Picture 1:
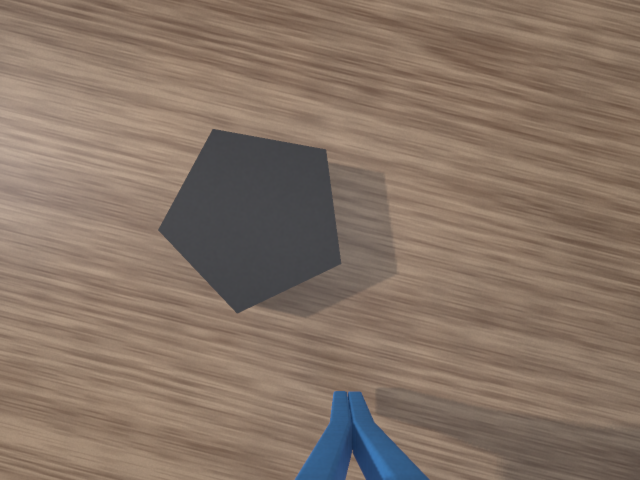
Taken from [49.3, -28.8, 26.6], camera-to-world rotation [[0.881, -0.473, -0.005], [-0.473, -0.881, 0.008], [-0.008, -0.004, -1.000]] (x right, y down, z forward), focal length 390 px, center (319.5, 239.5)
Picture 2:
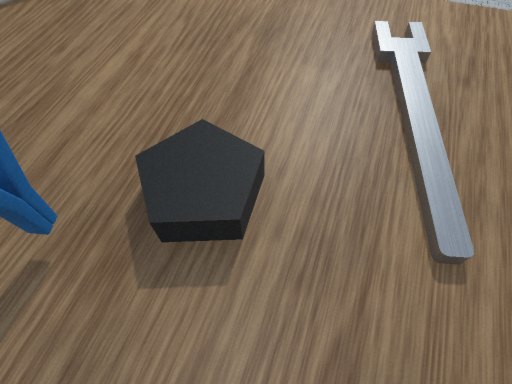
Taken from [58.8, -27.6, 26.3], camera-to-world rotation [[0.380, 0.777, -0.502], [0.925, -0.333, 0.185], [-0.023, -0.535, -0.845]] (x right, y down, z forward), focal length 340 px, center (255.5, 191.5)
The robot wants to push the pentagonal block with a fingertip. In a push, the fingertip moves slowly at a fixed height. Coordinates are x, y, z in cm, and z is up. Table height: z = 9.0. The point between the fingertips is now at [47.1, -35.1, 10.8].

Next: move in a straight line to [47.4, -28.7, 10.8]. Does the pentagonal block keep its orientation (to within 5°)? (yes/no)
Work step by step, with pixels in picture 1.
The push goes from [347, 406] to [280, 262].
In picture 1, it goes mostly up.
The center of mass is at [259, 218].
The push's line passes through the center of mass.
Pushing up, through the center of mass, slides it with almost no turn.
Answer: yes

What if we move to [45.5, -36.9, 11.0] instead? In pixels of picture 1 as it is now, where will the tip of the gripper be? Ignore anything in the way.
[334, 465]

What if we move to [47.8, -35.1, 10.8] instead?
[363, 397]

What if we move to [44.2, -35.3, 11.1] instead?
[286, 447]

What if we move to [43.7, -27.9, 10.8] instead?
[189, 288]

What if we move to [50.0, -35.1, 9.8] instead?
[407, 363]
